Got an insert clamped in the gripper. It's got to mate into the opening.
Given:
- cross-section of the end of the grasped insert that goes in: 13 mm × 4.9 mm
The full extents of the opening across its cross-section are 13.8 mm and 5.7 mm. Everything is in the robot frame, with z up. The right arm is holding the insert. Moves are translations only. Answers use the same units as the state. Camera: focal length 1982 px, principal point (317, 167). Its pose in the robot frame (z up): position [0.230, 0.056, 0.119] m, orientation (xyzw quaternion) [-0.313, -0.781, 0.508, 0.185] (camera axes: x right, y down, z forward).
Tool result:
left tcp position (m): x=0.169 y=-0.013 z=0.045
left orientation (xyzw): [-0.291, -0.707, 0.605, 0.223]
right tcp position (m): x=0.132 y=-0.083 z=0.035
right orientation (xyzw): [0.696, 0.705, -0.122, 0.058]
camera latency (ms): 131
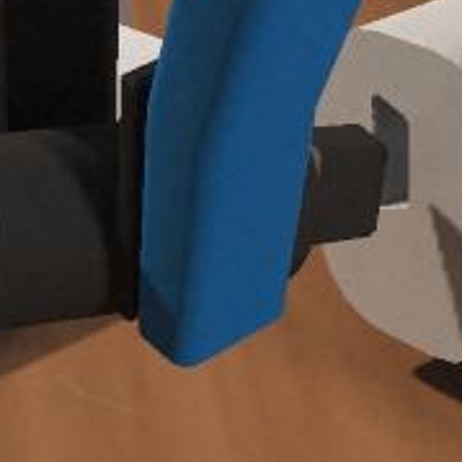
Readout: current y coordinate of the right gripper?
-0.083 m

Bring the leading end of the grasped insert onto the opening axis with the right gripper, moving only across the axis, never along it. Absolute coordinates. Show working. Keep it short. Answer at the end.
Now at x=0.132 y=-0.083 z=0.035
Move by x=0.000 y=-0.001 z=0.001
x: 0.132 + 0.000 = 0.132
y: -0.083 - 0.001 = -0.084
z: 0.035 + 0.001 = 0.036
Final answer: x=0.132 y=-0.084 z=0.036
